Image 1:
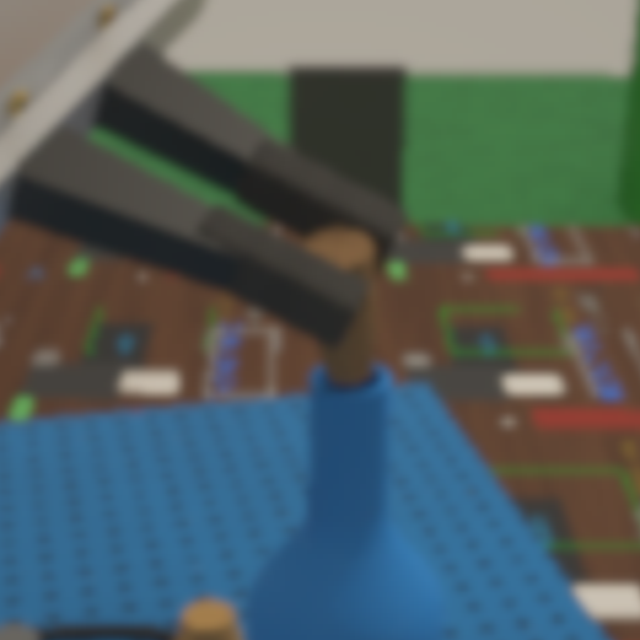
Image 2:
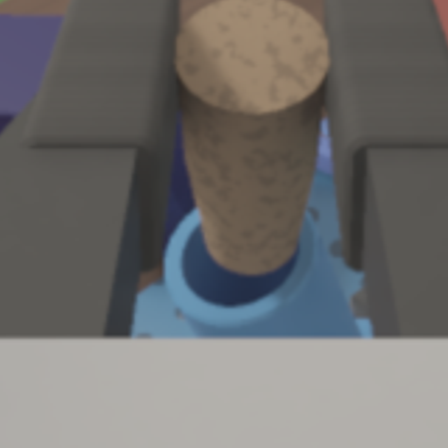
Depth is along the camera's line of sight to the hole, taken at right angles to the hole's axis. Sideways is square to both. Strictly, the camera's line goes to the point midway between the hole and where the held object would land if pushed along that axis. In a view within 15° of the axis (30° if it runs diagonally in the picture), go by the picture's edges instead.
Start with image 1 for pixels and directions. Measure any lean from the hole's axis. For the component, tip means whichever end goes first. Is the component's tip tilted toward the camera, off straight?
No.
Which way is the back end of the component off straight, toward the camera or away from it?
Toward the camera, by 14.3°.
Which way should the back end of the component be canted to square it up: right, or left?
It should be canted right.
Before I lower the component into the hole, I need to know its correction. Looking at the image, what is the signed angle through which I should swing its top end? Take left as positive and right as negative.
-5.9°
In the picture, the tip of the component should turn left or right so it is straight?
left
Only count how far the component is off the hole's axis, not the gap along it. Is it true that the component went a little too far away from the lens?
No
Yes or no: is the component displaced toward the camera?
Yes
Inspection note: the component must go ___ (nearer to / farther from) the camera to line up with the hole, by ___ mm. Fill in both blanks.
Farther from, 2.0 mm
